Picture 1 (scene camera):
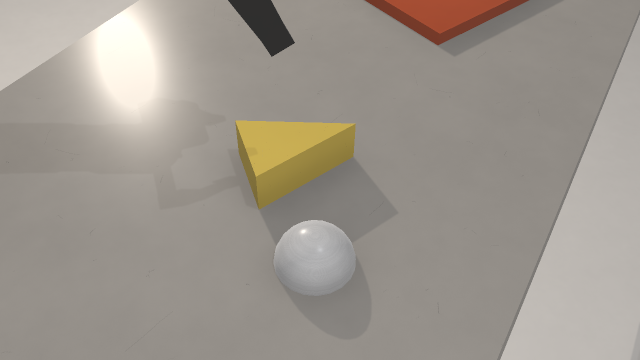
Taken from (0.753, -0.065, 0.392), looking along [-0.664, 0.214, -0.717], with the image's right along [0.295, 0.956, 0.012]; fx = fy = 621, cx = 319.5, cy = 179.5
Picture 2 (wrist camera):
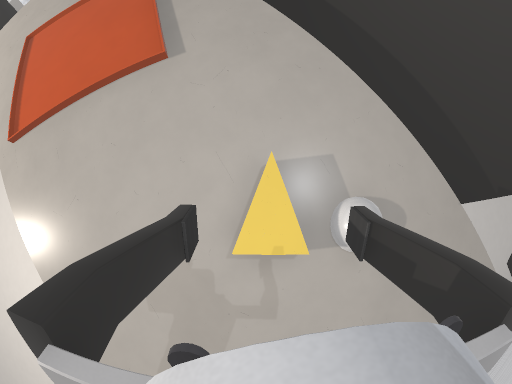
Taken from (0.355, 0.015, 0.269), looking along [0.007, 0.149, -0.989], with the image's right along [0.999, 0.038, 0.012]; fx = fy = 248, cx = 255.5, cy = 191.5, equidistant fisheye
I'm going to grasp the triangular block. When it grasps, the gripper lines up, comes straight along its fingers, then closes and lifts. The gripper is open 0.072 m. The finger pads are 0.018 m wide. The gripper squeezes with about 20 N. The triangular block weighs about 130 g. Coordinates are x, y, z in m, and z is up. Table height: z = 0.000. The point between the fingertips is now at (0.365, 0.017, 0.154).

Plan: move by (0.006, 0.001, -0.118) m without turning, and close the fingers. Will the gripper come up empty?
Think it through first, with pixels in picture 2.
Open fingertips: (231, 225) and (307, 226)
Their height above the table: 0.036 m
Way in: clear.
The fingers overlap it by 0.009 m from their tips.
Width at the pads: 0.061 m
Once gripped, the pads press on it about 20° from head-on.
Weight: about 130 g
Center of mass: (269, 220)
The pads can hold that.
Answer: No

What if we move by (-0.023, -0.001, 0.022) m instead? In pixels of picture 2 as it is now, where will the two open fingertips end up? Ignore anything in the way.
(131, 219) and (314, 223)

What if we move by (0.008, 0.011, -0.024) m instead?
(222, 204) and (346, 205)

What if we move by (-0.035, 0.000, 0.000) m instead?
(131, 218) and (276, 222)

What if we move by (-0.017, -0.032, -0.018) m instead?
(173, 279) and (304, 282)
